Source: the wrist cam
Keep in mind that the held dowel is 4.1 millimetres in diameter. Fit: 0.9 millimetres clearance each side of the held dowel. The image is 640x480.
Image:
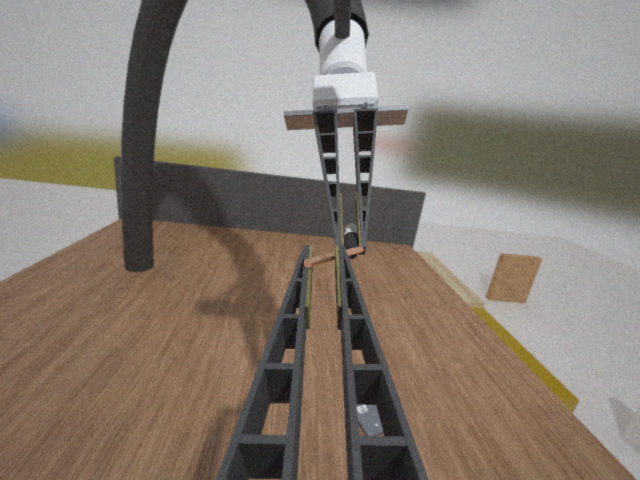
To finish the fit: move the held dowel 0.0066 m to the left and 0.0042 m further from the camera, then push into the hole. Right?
Not yet. Swing the held dowel's rear end 21° to the right and 22° further from the camera, pivoting on its tip. Then make that move, and push it straight in.
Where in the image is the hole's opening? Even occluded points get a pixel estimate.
[350, 253]
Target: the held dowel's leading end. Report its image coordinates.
[360, 249]
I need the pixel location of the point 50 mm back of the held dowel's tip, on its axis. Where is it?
[325, 258]
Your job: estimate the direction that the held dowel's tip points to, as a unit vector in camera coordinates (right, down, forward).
[0.47, -0.07, 0.88]
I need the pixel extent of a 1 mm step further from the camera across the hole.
1.3
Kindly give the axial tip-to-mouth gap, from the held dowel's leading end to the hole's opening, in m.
0.0019 m
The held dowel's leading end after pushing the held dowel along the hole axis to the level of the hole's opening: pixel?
[360, 247]
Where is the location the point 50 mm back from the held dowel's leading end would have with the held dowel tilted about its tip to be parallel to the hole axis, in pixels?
[360, 295]
